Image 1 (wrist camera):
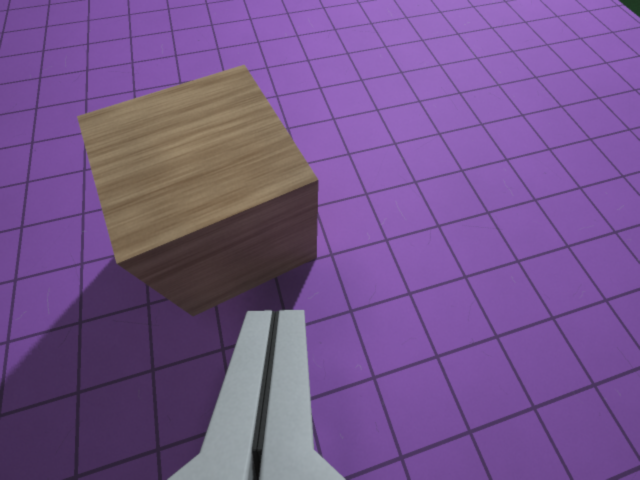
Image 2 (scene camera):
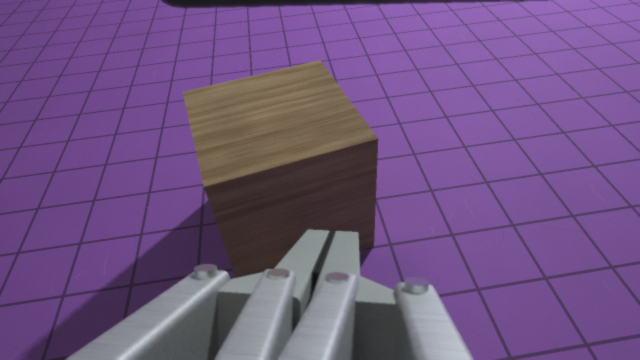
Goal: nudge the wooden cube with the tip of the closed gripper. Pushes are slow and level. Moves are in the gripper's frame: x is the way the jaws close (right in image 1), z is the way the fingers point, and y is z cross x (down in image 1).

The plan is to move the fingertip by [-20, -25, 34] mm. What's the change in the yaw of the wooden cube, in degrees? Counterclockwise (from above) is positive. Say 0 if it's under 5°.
0

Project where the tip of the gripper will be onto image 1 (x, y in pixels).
[222, 213]

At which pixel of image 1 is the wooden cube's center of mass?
[217, 198]

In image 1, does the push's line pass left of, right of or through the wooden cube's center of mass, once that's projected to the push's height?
Through it

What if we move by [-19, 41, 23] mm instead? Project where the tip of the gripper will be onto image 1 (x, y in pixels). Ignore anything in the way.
[240, 372]

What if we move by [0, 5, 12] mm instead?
[281, 322]

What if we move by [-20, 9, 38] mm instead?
[237, 288]

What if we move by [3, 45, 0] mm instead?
[295, 432]

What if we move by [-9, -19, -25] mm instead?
[211, 360]

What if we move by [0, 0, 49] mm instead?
[287, 253]

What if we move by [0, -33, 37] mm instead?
[280, 187]
